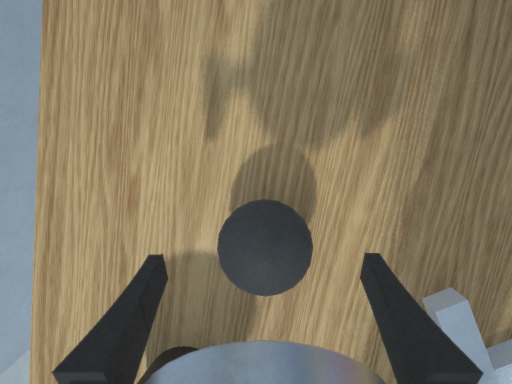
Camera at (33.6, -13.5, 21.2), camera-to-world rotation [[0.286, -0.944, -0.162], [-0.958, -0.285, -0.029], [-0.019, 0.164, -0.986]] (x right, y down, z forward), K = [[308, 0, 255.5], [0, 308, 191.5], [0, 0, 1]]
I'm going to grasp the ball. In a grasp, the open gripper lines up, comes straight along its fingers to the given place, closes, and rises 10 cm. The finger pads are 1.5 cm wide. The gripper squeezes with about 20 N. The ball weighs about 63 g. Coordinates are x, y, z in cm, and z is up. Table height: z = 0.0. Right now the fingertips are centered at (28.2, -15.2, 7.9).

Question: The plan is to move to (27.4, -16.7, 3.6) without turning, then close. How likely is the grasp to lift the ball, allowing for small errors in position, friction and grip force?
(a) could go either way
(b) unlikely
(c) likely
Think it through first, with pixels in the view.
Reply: Open fingertips: (208, 256) and (358, 255)
Their height above the table: 3.6 cm
Way in: clear.
The fingers overlap it by 2.2 cm from their tips.
Width at the pads: 5.5 cm
Once gripped, the pads press on it about 10° from head-on.
Weight: about 63 g
Center of mass: (264, 246)
The pads can hold that.
Answer: c

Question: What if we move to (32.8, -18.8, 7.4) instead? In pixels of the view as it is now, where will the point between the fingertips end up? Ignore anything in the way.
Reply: (368, 191)

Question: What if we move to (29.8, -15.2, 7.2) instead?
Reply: (273, 229)

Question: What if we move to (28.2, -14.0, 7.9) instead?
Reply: (238, 258)

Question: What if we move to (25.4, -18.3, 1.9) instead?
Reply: (295, 281)

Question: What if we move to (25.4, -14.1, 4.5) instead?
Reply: (230, 280)

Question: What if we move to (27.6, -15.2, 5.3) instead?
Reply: (260, 256)
